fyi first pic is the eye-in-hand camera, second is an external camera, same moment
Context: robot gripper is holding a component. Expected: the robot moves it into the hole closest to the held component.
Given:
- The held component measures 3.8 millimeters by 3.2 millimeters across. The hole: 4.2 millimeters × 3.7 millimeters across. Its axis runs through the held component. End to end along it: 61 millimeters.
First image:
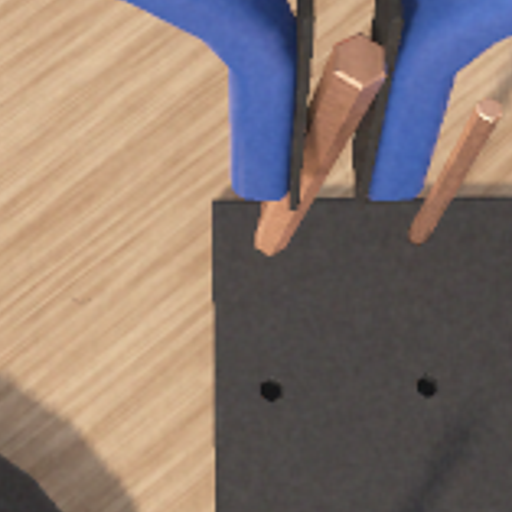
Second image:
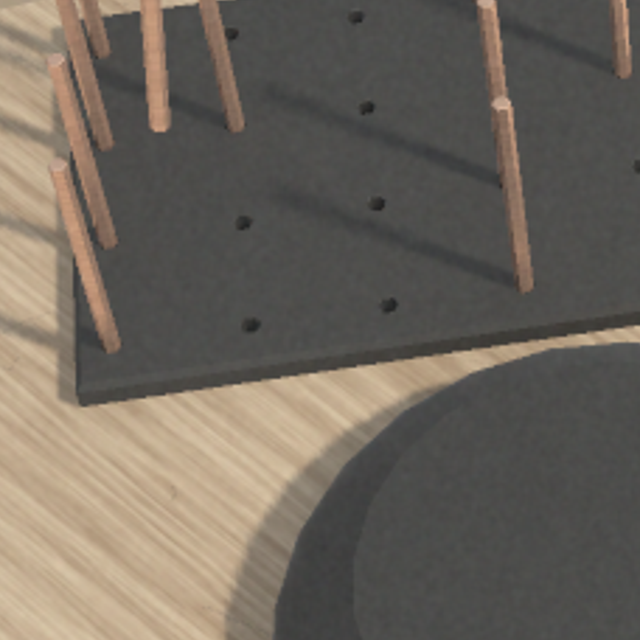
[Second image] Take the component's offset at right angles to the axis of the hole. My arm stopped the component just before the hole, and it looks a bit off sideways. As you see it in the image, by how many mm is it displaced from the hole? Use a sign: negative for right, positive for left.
+7.6 mm
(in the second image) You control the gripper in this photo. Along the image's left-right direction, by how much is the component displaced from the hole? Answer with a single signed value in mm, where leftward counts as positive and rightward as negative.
+7.6 mm
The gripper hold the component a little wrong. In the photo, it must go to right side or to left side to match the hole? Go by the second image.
Right side
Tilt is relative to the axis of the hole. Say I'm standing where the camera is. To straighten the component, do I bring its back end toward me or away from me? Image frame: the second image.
Toward
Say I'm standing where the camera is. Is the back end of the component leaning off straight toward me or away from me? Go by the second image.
Away
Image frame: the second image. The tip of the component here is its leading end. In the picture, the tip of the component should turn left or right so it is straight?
right
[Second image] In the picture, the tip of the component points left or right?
left
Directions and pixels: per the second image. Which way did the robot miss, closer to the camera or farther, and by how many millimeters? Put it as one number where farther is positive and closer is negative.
-1.8 mm
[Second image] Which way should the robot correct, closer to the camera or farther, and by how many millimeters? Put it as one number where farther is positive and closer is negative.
+1.8 mm
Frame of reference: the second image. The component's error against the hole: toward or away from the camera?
Toward
